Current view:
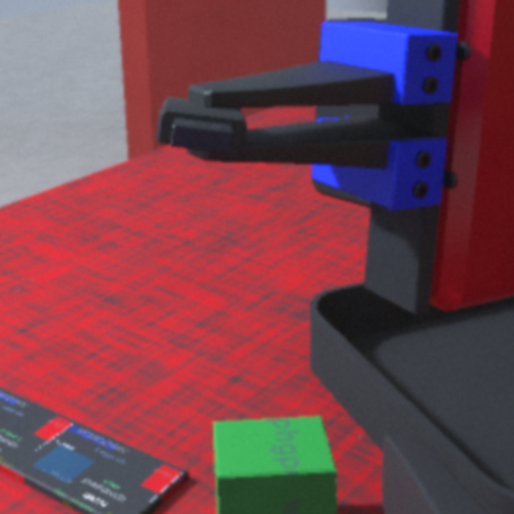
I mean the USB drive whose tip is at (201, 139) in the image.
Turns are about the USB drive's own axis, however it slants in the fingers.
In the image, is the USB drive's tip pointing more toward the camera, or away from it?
toward

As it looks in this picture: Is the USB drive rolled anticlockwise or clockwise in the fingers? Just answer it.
clockwise
